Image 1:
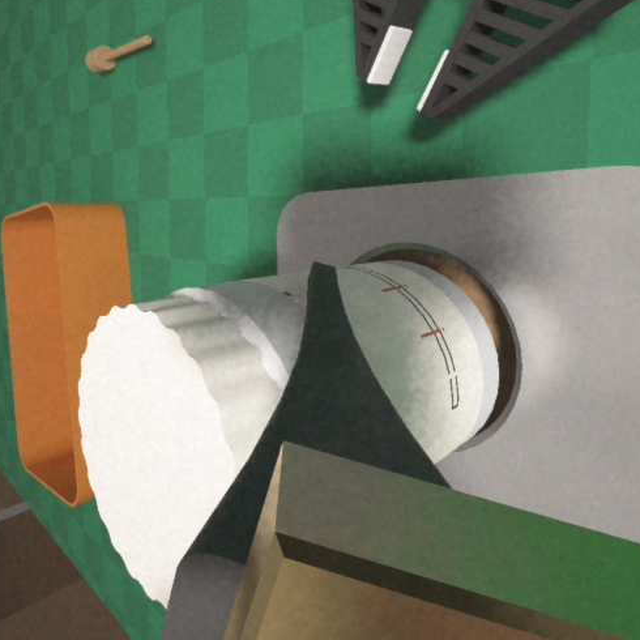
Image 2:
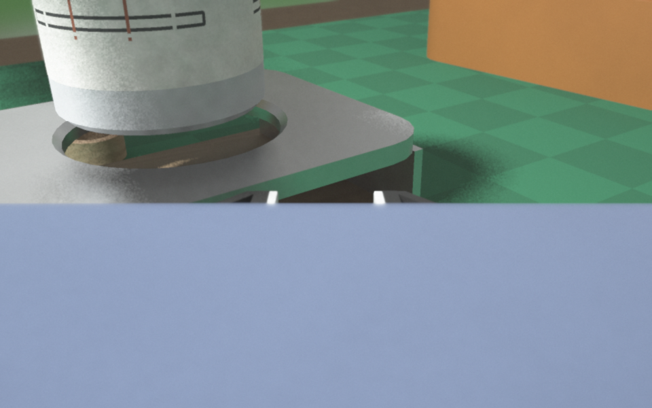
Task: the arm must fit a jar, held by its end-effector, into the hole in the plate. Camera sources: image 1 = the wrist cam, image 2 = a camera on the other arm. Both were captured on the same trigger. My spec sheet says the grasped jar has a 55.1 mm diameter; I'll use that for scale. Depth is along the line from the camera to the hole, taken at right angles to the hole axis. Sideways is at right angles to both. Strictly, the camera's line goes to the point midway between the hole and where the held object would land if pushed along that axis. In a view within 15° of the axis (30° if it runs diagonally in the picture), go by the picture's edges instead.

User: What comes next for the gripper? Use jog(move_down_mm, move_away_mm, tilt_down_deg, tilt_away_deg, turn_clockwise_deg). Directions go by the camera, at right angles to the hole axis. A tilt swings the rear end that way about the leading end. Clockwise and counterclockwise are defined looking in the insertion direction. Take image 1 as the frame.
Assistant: jog(-1.3, 1.1, 0, 0, 0)
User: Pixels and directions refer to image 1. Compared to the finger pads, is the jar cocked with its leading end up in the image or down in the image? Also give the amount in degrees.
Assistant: 0 deg
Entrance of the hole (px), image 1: (407, 346)
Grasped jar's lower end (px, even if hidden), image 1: (402, 353)
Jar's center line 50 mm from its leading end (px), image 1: (286, 397)
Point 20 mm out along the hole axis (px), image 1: (370, 359)
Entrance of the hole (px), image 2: (173, 123)
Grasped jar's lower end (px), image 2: (164, 103)
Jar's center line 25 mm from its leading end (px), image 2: (152, 8)
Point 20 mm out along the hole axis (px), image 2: (164, 51)
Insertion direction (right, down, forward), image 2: [0.01, 0.90, 0.44]
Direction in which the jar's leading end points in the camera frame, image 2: [0.01, 0.90, 0.44]
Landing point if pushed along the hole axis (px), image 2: (167, 124)
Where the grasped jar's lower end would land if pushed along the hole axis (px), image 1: (412, 349)
